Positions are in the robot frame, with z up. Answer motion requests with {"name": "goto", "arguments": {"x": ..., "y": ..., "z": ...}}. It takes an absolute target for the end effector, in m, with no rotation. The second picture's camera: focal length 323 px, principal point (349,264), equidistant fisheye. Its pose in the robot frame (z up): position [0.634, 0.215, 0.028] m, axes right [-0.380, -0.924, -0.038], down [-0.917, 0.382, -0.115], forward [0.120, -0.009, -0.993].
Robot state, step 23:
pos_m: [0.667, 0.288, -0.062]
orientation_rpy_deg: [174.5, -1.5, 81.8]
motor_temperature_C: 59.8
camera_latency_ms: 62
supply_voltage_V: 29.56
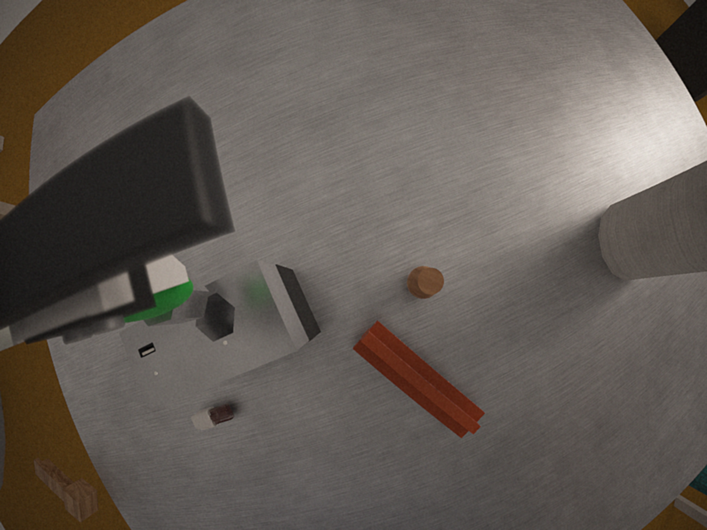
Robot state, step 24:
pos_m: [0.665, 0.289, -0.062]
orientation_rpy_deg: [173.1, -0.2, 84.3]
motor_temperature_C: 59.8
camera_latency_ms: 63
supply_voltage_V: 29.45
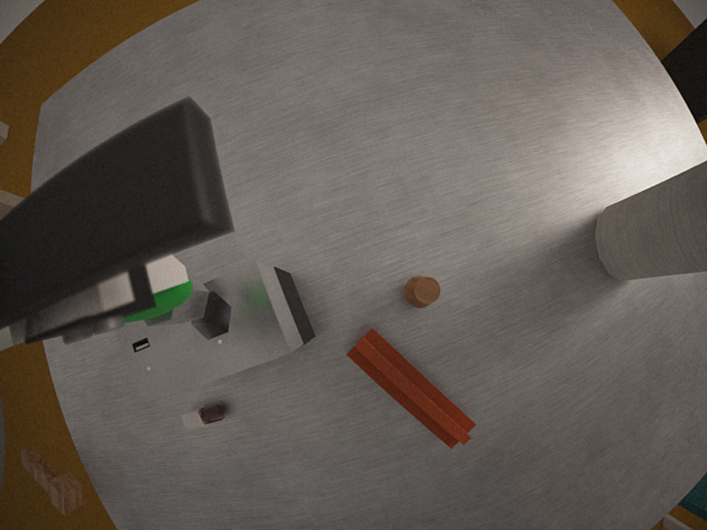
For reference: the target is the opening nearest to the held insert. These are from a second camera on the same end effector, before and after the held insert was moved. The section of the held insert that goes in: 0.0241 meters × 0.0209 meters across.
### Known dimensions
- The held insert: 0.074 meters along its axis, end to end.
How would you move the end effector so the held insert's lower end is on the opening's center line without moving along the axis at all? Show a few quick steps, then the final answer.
Now at [0.665, 0.289, -0.062]
Move by [-0.010, -0.004, 0.000]
x: 0.665 - 0.010 = 0.655
y: 0.289 - 0.004 = 0.285
z: -0.062 + 0.000 = -0.062
Final answer: {"name": "goto", "arguments": {"x": 0.655, "y": 0.285, "z": -0.062}}
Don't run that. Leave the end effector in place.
{"name": "goto", "arguments": {"x": 0.665, "y": 0.289, "z": -0.062}}
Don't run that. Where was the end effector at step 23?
[0.667, 0.288, -0.062]
